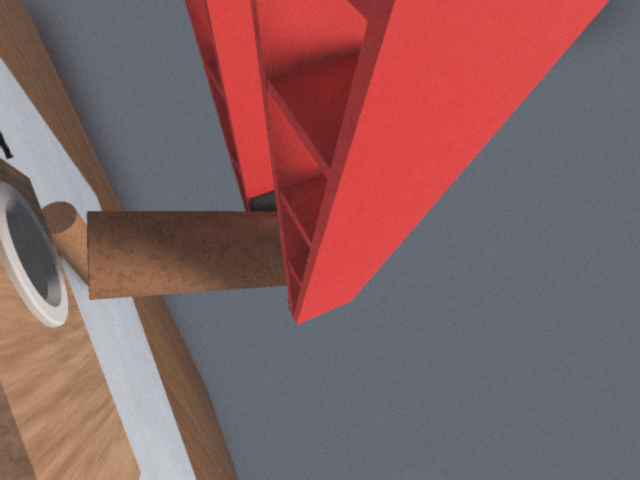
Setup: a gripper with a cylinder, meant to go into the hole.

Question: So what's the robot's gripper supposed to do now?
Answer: Swing the cylinder's rear end 19° up in the image and 10° toward the camera, pivoting on its tip. Shift the cylinder 0.35 cm up in the image and 0.12 cm toward the camera. Then guide it straight in.

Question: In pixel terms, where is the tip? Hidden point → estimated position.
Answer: (88, 255)

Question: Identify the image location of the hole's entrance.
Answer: (35, 253)

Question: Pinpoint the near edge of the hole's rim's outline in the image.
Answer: (21, 256)

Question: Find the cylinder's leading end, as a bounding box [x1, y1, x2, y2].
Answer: [86, 211, 89, 299]

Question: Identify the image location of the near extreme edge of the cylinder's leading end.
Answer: (88, 258)

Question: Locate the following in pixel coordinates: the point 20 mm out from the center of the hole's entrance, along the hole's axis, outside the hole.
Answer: (144, 216)

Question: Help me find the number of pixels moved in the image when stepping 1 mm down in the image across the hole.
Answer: 5.6

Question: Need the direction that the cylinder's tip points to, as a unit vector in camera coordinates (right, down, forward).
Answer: [-0.90, 0.02, -0.43]

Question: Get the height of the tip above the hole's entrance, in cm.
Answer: 0.78

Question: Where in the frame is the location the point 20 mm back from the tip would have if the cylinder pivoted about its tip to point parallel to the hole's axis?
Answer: (189, 219)

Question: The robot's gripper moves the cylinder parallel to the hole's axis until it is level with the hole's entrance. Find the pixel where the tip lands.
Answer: (45, 270)
